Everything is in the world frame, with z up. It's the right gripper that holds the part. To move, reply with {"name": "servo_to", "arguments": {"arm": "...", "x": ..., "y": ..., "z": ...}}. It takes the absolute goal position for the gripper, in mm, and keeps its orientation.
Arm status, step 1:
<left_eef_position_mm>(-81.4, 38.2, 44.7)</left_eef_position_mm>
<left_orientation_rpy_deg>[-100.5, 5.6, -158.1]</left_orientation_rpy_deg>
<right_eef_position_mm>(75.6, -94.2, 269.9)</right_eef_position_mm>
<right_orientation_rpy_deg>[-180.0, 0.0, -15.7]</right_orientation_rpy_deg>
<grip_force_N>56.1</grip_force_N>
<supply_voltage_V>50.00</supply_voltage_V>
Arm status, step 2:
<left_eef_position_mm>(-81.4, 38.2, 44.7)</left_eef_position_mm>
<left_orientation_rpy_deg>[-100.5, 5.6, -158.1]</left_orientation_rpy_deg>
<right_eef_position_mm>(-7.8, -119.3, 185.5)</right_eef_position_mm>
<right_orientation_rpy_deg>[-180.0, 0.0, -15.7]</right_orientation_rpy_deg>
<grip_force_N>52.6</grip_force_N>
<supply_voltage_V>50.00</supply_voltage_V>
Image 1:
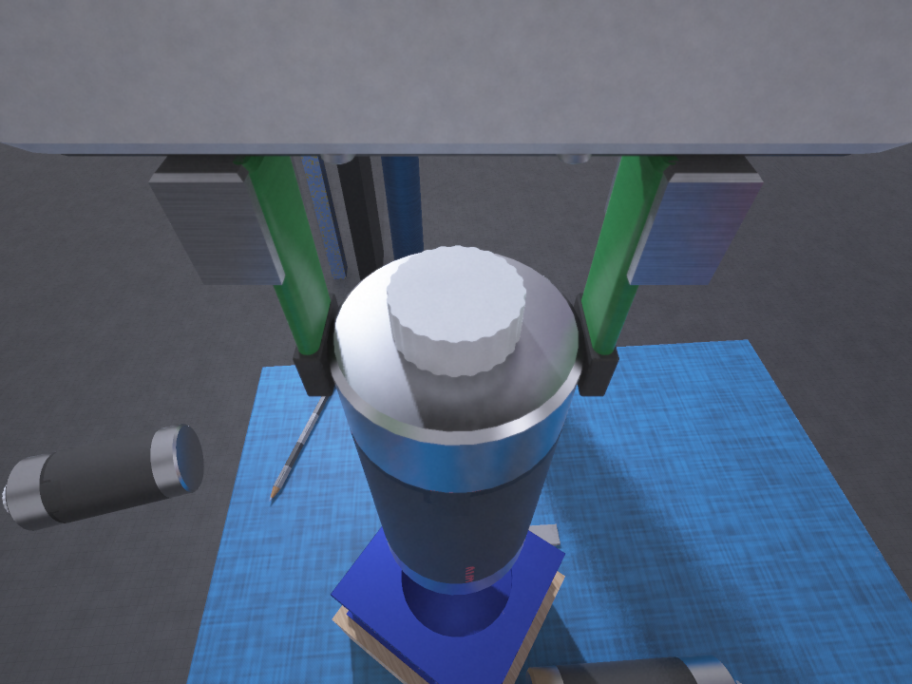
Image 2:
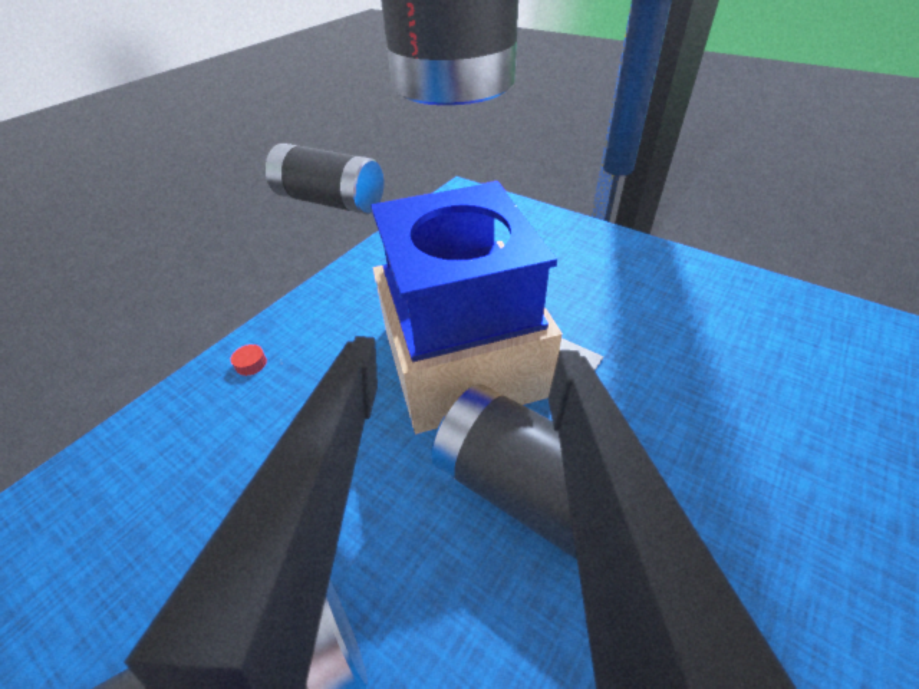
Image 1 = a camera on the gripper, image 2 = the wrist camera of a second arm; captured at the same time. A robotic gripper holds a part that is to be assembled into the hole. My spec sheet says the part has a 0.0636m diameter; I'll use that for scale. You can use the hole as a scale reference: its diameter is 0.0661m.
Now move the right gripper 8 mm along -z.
{"name": "servo_to", "arguments": {"arm": "right", "x": -7.8, "y": -119.3, "z": 177.5}}
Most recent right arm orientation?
[-180.0, 0.0, -15.7]
